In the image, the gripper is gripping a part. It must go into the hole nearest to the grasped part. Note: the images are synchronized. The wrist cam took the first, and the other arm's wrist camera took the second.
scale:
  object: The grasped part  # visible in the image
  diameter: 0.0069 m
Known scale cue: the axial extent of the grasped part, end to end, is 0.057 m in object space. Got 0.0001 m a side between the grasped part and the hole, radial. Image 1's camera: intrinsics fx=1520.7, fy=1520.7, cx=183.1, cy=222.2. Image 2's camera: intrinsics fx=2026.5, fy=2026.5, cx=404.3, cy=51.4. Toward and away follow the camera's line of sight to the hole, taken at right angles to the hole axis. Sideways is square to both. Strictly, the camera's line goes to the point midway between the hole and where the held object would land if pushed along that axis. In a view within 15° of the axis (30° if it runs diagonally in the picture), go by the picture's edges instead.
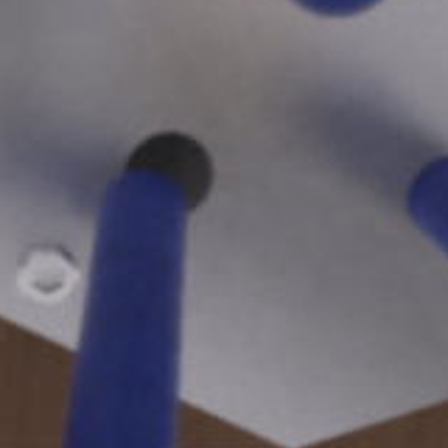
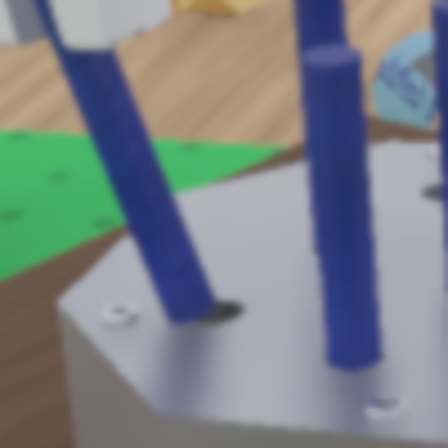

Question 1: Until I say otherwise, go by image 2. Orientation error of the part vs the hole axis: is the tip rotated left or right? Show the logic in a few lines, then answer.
Tip at (191, 308)
30 mm back along its center line: (104, 99)
If it were straight, that would be at (167, 83)
The difference has a component of 64.3 px left
At about 8.37 px/mm, that's 64.3 / 8.37 = 7.7 mm
Its tail end leans asin(7.7 / 30) = 15° that way, so its tip points right
=> Right
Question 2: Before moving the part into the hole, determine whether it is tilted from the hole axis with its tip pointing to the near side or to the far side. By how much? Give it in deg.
1 deg to the far side
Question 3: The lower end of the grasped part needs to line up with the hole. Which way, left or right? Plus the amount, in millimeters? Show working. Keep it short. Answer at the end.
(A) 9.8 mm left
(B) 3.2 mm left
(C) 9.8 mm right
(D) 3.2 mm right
Tip at (191, 308), hole at (217, 311)
Gap along the axis ≈ 1.0 mm
Pushed straight in, it lands at (192, 316)
Its miss has a component of 25.7 px left
Scale that way ≈ 8.0 px/mm
Offset = 25.7 / 8.0 = 3.2 mm
=> D
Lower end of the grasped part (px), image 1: (143, 210)
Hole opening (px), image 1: (168, 175)
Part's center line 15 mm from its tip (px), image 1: (132, 315)
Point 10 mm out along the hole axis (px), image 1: (189, 215)
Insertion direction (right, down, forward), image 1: [-0.16, -0.31, 0.94]
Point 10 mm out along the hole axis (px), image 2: (210, 238)
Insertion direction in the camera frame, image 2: [0.06, 0.95, 0.31]
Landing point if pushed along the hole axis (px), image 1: (141, 206)
